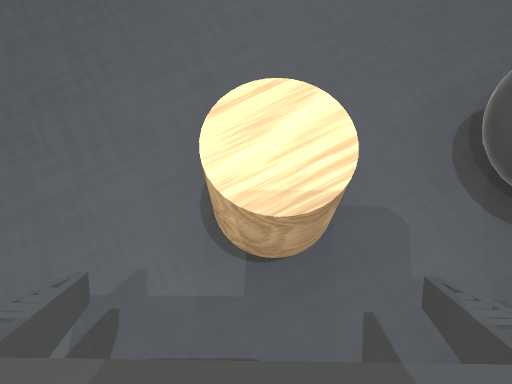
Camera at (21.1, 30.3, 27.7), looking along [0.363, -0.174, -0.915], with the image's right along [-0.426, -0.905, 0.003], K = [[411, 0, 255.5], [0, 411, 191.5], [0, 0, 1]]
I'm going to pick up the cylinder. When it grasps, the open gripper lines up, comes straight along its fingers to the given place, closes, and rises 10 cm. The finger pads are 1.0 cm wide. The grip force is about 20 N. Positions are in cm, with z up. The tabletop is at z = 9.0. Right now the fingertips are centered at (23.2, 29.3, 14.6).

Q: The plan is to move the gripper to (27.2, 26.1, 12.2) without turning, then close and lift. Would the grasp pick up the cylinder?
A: Yes.
